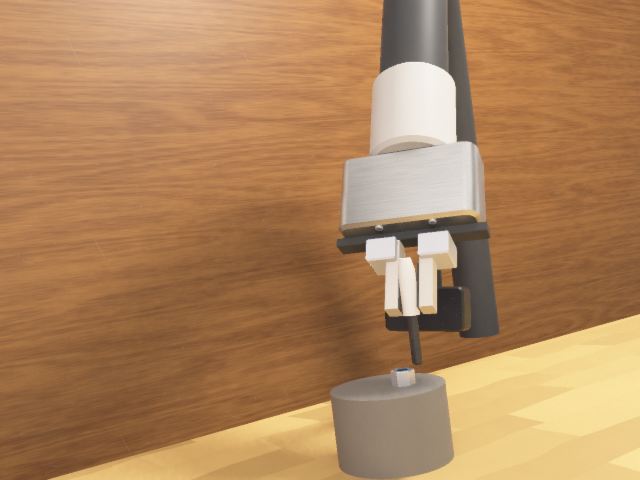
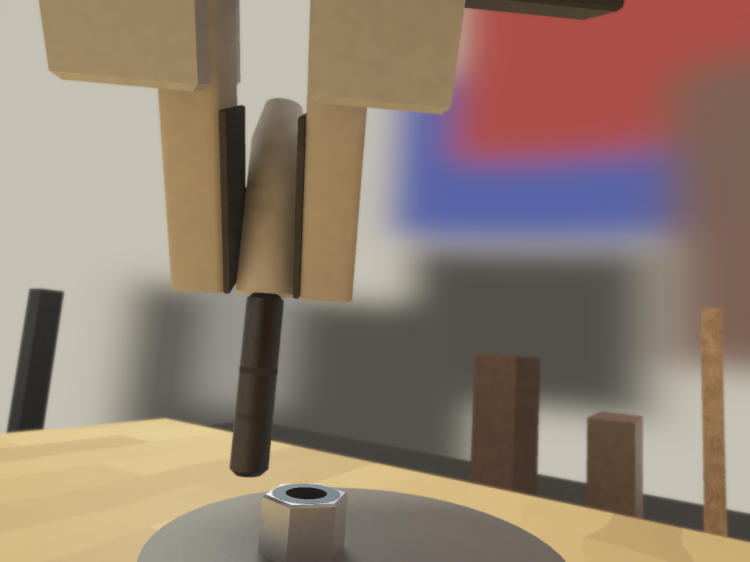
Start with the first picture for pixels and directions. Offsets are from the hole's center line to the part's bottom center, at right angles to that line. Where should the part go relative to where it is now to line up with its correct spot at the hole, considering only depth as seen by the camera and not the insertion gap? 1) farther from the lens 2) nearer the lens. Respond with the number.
1

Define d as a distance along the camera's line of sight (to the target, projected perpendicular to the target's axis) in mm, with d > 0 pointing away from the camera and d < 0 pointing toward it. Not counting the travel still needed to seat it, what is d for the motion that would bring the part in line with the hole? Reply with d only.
1.6

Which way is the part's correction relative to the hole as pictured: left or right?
Left

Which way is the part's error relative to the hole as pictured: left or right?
Right
